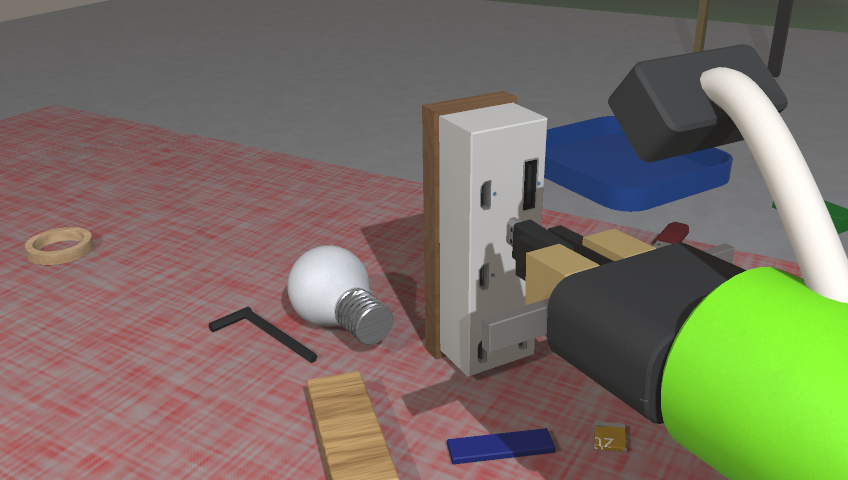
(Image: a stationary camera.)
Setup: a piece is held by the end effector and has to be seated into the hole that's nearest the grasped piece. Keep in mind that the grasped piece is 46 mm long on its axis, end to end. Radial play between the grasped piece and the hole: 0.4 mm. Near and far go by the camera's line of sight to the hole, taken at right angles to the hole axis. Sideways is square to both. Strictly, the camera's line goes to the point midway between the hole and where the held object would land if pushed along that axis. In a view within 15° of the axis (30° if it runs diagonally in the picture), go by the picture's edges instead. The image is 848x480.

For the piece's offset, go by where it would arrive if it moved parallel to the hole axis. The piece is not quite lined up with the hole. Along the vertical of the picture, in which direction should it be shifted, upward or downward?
Upward
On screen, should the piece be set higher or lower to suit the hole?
higher
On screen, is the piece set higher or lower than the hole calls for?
lower
